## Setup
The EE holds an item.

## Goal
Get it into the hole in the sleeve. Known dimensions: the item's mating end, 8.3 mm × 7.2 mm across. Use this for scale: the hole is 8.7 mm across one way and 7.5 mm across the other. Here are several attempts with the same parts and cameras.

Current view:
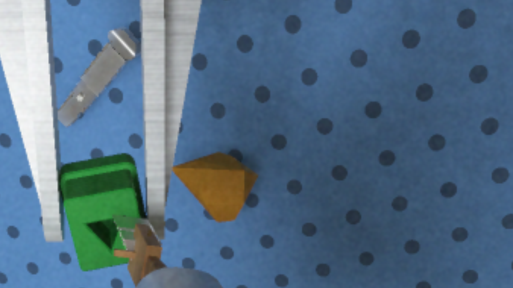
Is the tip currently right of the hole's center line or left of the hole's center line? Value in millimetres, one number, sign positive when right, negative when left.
4.9

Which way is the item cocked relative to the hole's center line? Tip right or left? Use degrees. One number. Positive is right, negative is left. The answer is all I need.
-6

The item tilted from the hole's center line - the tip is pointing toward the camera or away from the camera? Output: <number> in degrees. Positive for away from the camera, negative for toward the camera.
1

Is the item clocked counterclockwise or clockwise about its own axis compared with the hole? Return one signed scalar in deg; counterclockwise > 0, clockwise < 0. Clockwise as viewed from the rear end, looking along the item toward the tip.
-22

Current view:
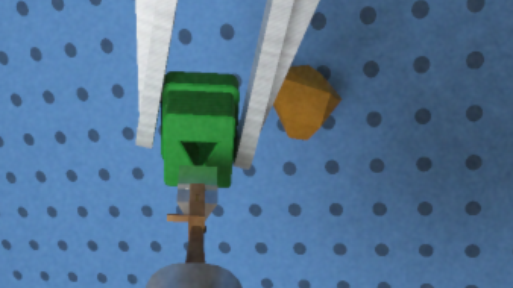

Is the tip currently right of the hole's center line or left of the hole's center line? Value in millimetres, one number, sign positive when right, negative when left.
0.0

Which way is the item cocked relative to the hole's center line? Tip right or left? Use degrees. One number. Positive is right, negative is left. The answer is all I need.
0

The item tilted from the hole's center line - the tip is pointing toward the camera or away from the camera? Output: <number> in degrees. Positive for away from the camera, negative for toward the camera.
0

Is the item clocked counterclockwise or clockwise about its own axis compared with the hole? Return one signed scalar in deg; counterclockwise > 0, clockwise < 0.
0
